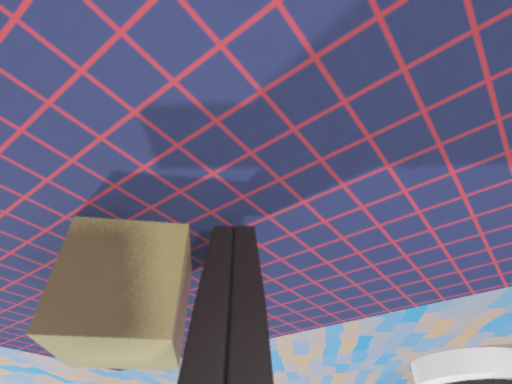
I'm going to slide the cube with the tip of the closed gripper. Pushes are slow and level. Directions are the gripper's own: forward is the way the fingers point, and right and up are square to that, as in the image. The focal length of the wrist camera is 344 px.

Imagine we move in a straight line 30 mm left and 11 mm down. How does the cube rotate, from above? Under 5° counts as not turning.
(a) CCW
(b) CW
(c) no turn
a

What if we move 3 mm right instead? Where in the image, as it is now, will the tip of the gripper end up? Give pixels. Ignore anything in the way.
(243, 232)

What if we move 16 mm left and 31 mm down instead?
(203, 270)

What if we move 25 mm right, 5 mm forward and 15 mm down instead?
(300, 241)
